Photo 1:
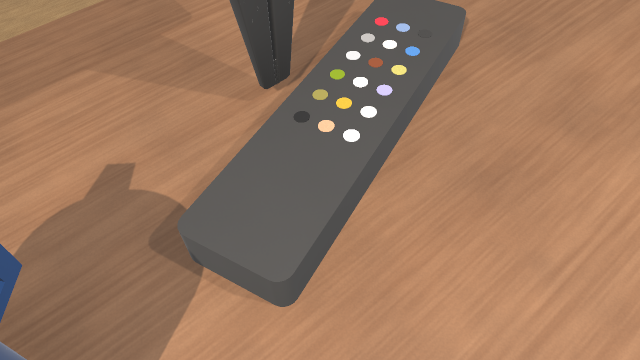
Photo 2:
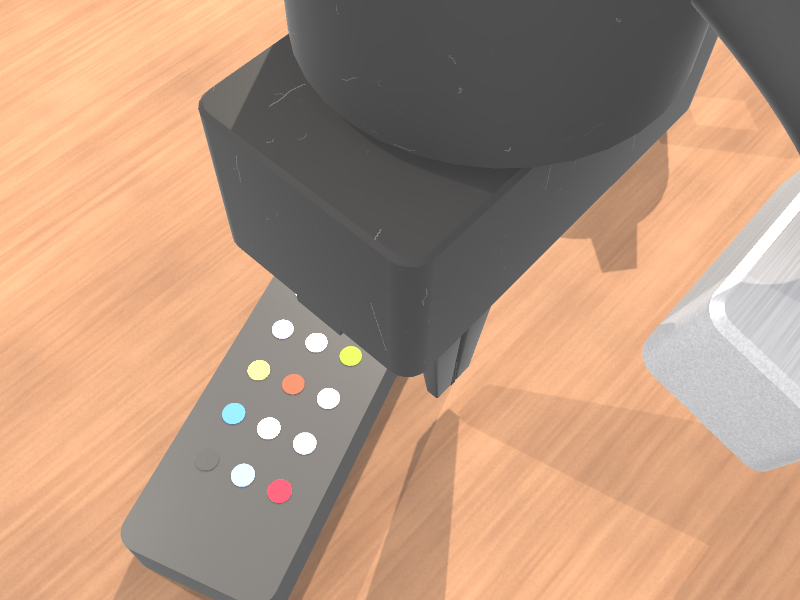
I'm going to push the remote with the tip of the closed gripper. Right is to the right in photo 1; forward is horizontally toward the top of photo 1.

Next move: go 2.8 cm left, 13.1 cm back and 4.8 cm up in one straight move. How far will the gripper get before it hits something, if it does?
All the way
